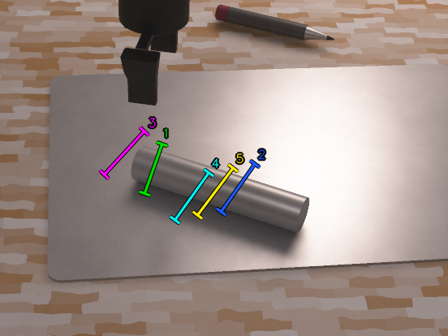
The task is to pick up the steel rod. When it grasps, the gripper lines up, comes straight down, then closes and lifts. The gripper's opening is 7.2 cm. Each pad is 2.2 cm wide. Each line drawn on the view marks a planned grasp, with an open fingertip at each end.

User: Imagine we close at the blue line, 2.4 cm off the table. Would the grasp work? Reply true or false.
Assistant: false
